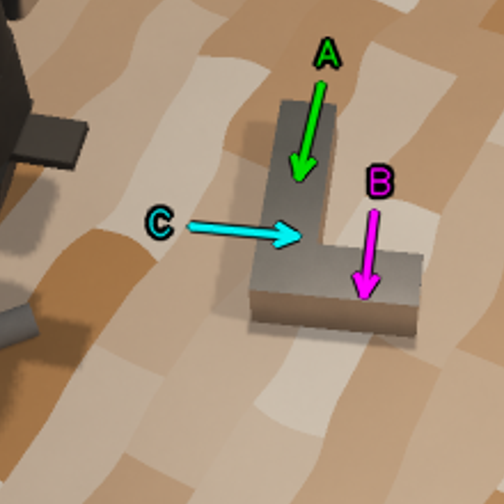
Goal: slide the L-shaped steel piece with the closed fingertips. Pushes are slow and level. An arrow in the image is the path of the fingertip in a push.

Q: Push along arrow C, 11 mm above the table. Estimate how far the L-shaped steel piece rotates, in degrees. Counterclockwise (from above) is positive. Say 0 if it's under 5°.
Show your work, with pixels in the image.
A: The push goes from [191, 226] to [296, 236].
In the image, it goes mostly right.
The center of mass is at [316, 234]. Projected to the push's height, it's at [317, 239].
The push's line passes through the center of mass.
Pushing right, through the center of mass, slides it with almost no turn.
Answer: 0
